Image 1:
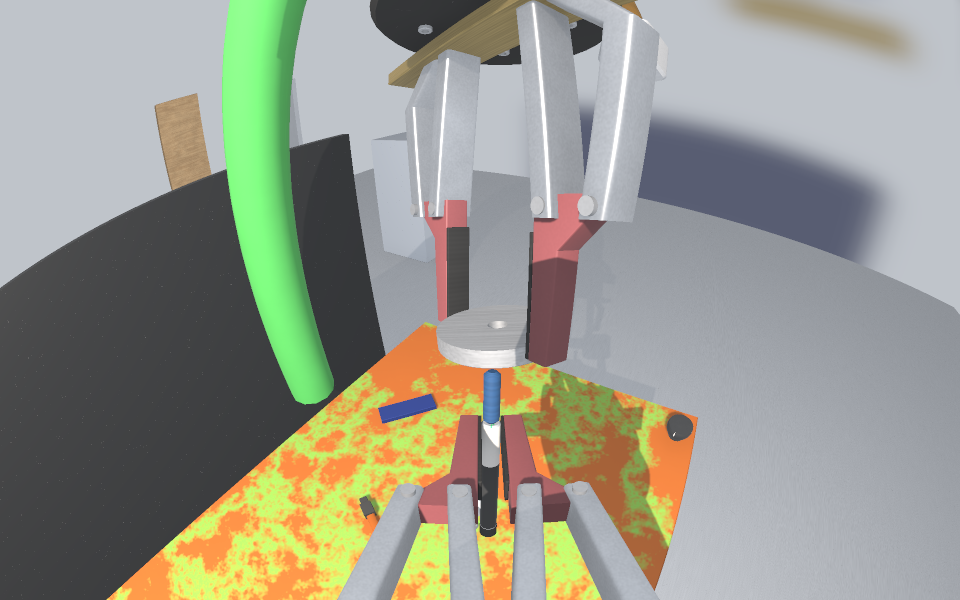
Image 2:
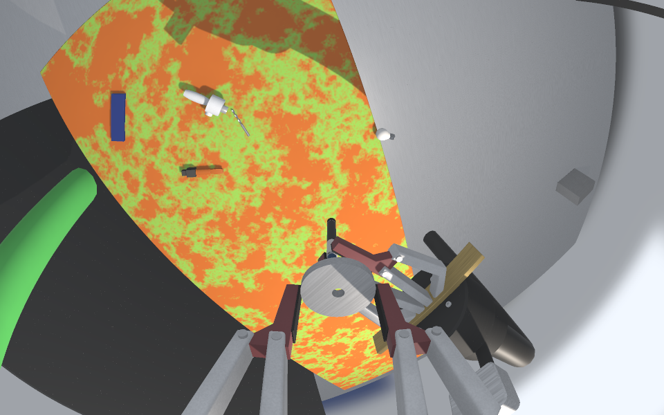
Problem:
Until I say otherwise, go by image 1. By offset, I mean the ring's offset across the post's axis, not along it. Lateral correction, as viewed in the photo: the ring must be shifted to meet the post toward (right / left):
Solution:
Left
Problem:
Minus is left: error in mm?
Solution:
1.9 mm
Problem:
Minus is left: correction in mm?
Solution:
-1.9 mm
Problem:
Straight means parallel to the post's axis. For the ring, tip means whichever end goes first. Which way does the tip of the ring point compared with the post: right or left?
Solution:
Right
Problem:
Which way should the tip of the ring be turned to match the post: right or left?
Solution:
Left
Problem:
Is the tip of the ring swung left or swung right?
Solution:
It's swung right.
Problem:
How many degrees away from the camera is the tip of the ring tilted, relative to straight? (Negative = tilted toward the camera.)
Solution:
5°
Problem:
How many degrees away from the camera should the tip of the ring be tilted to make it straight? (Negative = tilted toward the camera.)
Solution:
-5°
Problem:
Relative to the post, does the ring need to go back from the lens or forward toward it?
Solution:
Back from the lens, 2.3 mm.
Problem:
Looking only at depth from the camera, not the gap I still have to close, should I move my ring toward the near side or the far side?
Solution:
Toward the far side.
